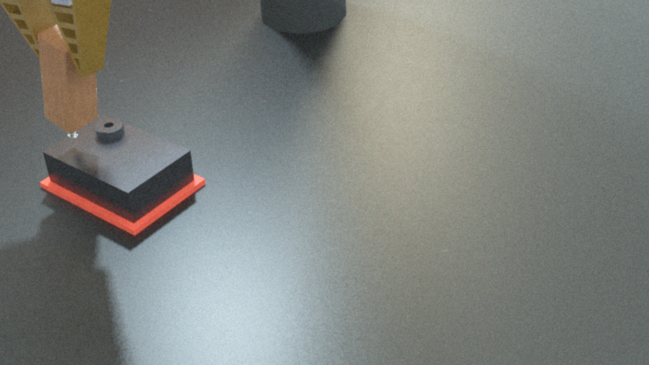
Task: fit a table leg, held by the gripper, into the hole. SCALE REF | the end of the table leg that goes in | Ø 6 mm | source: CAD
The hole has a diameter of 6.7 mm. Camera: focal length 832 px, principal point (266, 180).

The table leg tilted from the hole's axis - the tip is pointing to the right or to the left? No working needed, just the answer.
left

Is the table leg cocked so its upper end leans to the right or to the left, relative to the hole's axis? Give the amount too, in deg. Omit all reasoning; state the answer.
right, 7 degrees

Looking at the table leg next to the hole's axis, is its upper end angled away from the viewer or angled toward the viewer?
toward

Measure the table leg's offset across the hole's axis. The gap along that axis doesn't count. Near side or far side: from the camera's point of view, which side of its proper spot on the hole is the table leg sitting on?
Near side

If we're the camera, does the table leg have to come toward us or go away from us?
away from us
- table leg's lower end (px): (72, 135)
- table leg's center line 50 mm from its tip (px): (68, 75)
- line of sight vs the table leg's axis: 48 degrees
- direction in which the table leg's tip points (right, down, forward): [-0.11, 0.71, 0.70]
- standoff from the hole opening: 1 mm
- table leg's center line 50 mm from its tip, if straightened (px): (57, 68)
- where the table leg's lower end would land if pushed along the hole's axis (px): (73, 137)
